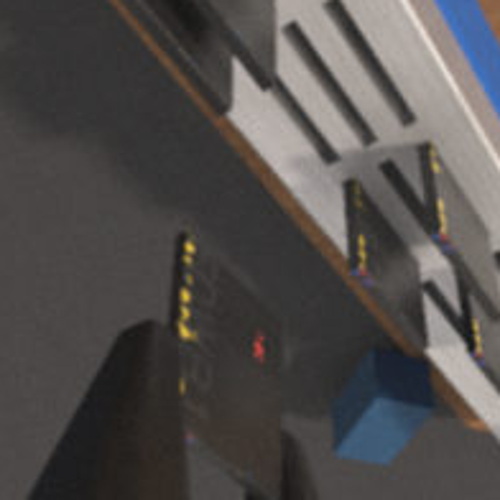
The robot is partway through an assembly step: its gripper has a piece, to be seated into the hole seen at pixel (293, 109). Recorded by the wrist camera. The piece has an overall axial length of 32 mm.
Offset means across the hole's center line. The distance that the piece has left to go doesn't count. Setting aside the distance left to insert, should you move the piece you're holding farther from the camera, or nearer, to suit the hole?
Nearer
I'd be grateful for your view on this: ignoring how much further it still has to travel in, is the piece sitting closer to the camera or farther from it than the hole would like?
farther
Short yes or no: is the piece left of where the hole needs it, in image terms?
Yes
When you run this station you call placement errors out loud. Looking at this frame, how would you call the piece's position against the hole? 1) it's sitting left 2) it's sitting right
1
